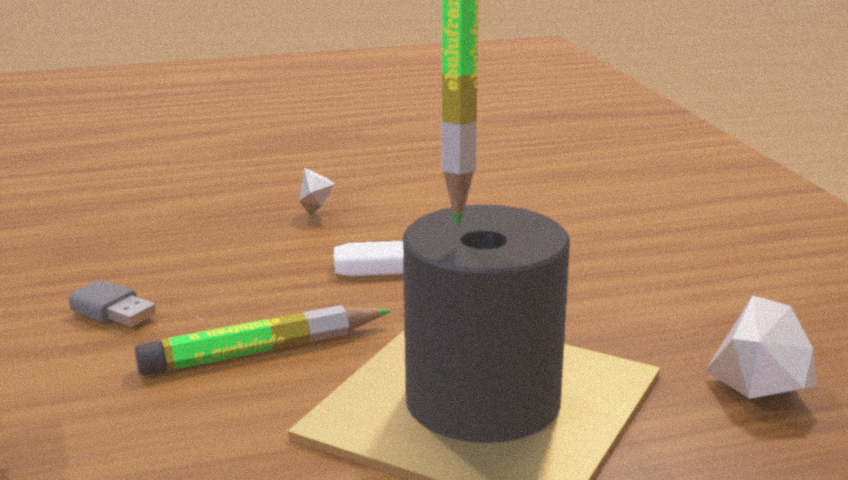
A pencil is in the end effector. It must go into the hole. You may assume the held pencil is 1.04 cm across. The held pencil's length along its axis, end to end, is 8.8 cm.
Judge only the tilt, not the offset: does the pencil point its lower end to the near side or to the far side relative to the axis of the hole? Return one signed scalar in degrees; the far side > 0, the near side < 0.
1

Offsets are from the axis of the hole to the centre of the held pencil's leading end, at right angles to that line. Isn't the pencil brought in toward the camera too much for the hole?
Yes

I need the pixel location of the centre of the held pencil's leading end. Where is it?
(458, 225)

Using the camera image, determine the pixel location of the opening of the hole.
(483, 239)

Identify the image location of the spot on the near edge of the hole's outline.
(484, 249)

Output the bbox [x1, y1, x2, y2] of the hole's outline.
[460, 230, 507, 249]

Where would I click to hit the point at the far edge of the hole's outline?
(483, 230)

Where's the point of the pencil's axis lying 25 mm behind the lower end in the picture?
(458, 140)

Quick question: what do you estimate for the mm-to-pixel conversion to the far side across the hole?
1.4

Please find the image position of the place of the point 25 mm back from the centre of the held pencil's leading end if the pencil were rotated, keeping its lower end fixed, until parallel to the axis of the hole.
(458, 139)

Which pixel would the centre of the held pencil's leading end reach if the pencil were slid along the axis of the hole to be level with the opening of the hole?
(457, 243)

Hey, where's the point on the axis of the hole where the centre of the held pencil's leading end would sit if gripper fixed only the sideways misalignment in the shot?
(484, 221)
